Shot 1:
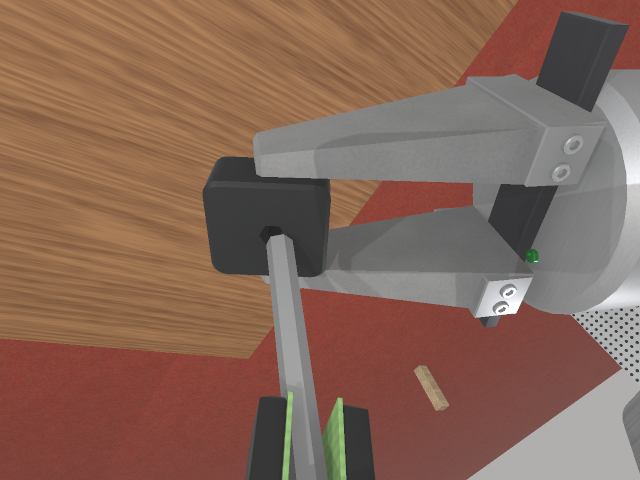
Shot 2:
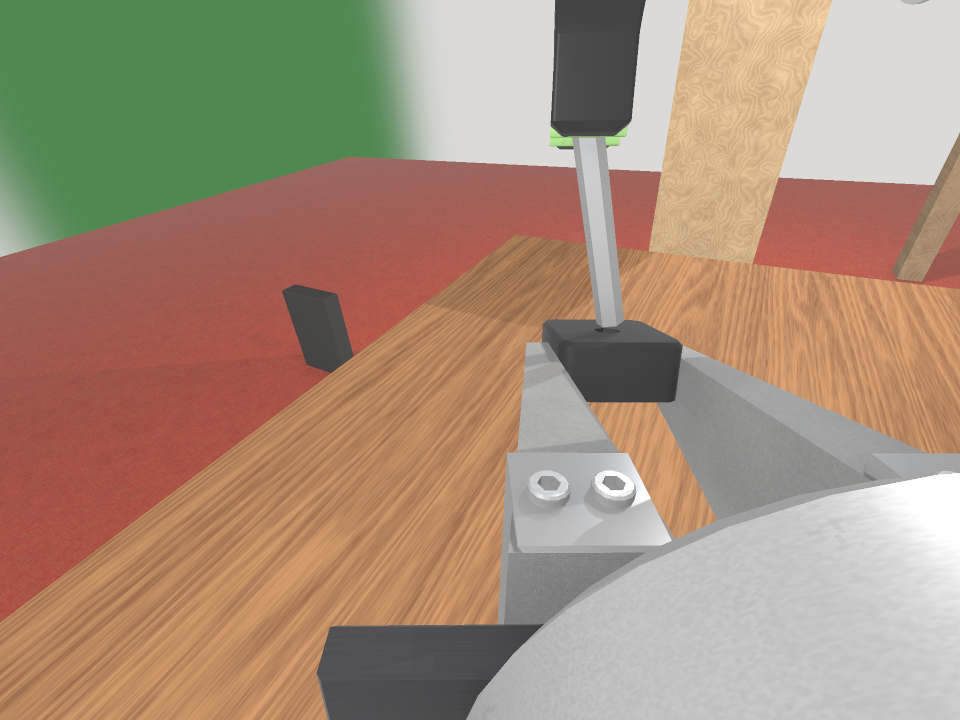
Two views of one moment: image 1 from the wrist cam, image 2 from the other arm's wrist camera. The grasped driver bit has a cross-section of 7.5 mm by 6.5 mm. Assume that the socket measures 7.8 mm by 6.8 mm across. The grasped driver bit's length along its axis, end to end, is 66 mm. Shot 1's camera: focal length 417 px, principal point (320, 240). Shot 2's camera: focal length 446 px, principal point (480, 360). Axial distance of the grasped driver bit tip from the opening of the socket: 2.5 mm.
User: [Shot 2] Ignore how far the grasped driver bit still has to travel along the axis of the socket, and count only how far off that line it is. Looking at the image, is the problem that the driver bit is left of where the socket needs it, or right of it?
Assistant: It's right of it.

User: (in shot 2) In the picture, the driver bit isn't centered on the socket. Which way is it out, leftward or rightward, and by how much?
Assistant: Rightward, 0.7 mm

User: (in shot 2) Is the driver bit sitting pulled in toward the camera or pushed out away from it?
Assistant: Pulled in toward the camera, 2.0 mm.

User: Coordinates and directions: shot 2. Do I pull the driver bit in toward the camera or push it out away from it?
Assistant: Push it out away from the camera, 2.0 mm.

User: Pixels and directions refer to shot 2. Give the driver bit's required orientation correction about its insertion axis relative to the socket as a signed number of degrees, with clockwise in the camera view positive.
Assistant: 10°

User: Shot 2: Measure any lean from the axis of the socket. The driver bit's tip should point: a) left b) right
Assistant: a

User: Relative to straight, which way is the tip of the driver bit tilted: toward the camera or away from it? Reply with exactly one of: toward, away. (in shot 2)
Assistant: away

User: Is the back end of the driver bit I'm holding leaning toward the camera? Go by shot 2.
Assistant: Yes.

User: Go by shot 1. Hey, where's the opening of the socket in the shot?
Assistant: (272, 235)

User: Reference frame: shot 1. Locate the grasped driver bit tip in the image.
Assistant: (279, 241)

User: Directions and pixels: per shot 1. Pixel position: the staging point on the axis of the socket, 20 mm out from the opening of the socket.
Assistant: (265, 283)

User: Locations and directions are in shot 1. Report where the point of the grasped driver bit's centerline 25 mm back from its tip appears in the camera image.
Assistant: (288, 320)

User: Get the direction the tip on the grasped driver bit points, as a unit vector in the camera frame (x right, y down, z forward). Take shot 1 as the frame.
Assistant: [-0.16, -0.77, 0.61]

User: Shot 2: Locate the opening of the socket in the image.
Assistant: (607, 330)

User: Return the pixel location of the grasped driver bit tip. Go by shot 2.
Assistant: (610, 323)

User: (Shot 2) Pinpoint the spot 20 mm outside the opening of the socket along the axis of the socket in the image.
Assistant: (613, 259)

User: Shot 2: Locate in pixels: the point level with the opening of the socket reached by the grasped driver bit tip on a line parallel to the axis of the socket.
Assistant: (609, 332)

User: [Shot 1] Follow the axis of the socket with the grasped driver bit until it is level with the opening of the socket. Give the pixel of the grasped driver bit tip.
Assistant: (279, 236)
